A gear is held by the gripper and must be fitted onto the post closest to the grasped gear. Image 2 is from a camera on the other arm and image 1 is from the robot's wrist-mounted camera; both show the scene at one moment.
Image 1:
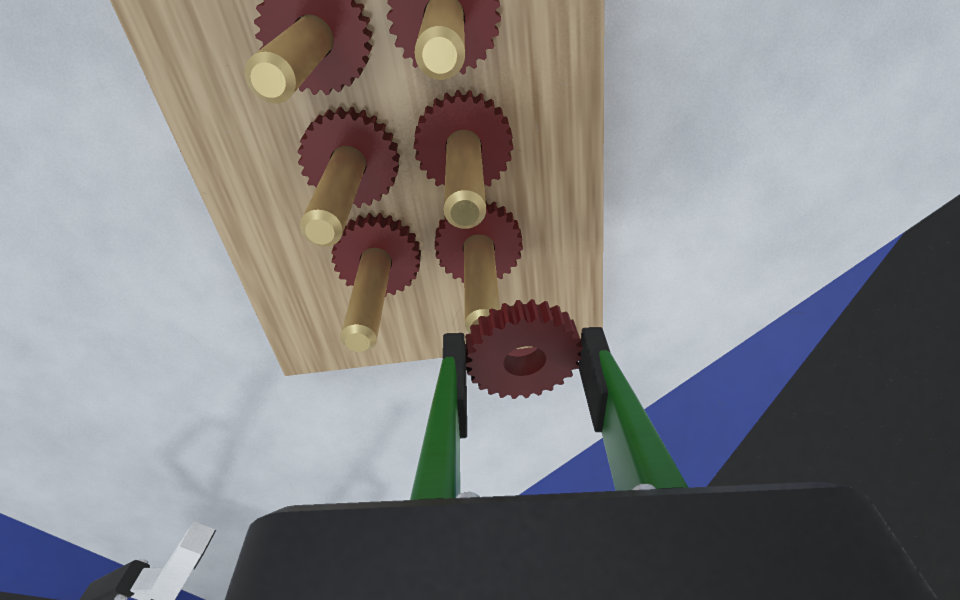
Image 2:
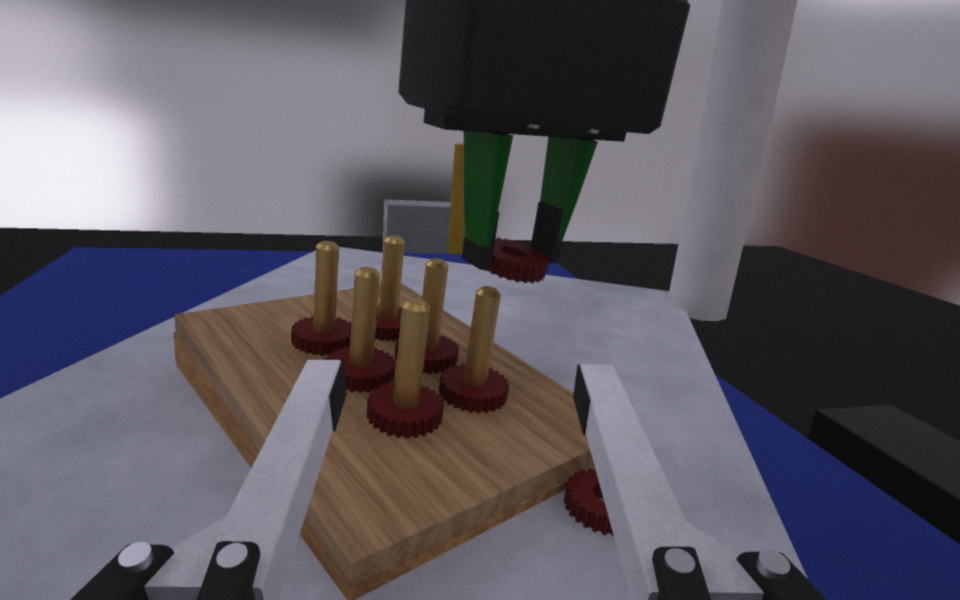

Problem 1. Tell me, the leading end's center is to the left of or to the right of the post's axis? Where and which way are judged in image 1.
right

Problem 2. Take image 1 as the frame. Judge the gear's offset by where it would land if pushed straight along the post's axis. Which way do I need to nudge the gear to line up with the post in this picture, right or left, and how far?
Left, 11.5 mm

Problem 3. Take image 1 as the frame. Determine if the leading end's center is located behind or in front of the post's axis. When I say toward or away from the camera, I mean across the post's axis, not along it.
in front

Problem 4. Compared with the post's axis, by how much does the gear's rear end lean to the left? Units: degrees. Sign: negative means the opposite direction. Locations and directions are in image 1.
-4
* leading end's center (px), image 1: (520, 342)
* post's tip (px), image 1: (483, 327)
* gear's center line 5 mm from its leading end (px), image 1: (523, 353)
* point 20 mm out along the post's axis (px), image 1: (485, 369)
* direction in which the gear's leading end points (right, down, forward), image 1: [-0.11, -0.66, 0.74]
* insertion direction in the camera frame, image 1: [-0.03, -0.59, 0.81]
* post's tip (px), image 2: (489, 289)
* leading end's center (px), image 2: (509, 267)
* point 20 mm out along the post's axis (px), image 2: (495, 249)
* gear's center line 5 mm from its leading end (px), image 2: (511, 257)
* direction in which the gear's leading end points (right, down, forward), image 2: [-0.24, 0.88, 0.40]
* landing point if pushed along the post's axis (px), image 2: (505, 285)
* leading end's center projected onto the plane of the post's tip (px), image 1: (517, 322)

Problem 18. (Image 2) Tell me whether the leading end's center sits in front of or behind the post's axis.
behind

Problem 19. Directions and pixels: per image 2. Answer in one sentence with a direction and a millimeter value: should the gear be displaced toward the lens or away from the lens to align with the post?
It should be displaced 8.4 mm toward the lens.
